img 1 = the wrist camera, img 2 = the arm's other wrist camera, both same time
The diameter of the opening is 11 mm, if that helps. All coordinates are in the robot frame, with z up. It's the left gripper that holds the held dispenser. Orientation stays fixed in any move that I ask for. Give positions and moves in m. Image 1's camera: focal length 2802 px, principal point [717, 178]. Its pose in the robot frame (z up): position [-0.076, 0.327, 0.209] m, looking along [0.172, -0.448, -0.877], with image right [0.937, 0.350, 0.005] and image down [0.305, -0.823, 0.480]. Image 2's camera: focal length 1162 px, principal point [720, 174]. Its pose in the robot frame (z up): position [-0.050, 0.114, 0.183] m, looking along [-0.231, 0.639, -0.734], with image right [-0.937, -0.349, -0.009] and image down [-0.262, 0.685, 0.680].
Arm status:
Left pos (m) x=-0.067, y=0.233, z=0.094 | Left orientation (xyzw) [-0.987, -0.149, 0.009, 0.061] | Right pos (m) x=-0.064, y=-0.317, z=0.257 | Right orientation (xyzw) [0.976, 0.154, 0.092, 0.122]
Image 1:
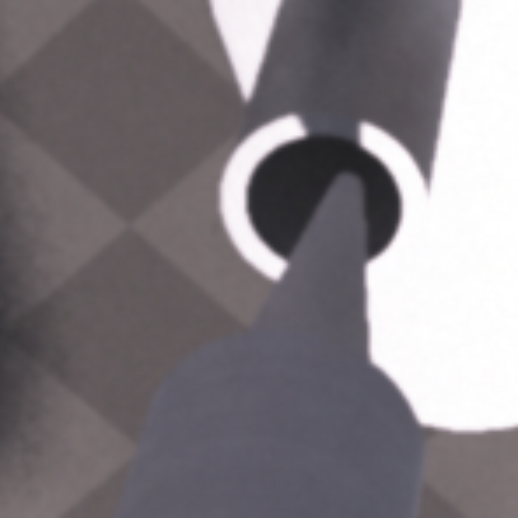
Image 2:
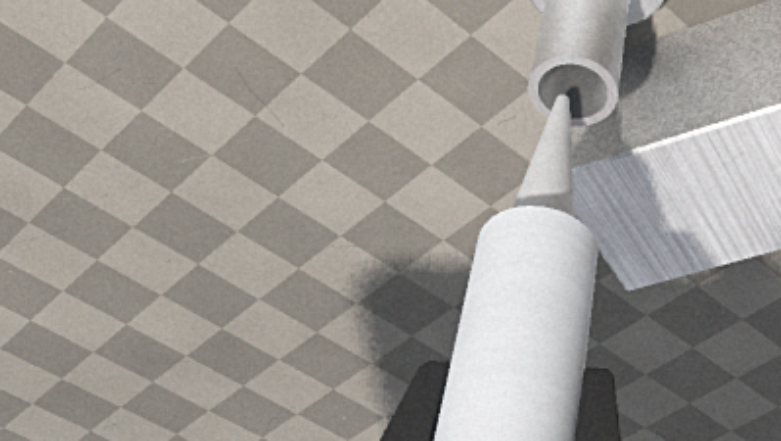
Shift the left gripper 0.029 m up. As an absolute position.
x=-0.067, y=0.233, z=0.123
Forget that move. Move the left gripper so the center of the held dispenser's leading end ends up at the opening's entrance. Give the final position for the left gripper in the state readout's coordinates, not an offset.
x=-0.068, y=0.231, z=0.094
